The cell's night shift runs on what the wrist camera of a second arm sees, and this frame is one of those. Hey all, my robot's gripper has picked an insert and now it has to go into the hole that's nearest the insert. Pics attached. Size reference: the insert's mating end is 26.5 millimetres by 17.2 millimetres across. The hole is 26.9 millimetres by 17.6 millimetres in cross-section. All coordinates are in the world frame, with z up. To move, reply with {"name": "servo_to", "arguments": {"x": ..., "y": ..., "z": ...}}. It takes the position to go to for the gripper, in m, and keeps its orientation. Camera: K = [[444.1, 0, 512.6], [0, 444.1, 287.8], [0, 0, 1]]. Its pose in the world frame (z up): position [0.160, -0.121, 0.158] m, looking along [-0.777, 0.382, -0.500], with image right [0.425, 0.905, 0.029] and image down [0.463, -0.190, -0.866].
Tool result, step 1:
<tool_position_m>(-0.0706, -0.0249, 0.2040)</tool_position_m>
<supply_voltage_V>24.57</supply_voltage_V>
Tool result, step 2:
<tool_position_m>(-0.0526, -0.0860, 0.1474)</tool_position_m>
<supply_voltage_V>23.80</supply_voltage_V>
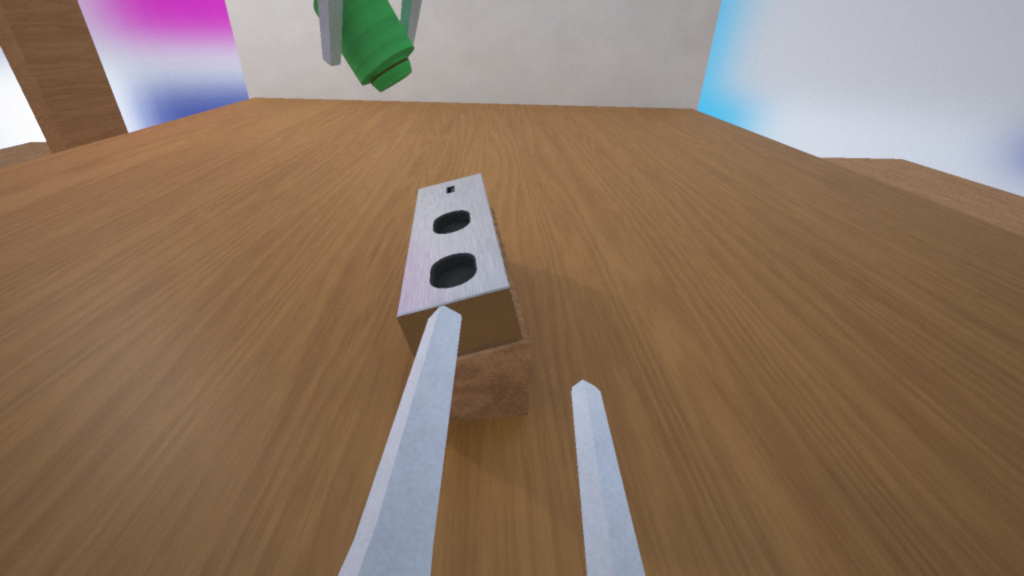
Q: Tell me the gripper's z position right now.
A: 0.1474

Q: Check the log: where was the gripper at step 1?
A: (-0.0706, -0.0249, 0.2040)

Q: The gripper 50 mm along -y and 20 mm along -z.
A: {"name": "servo_to", "arguments": {"x": -0.0526, "y": -0.1360, "z": 0.1274}}
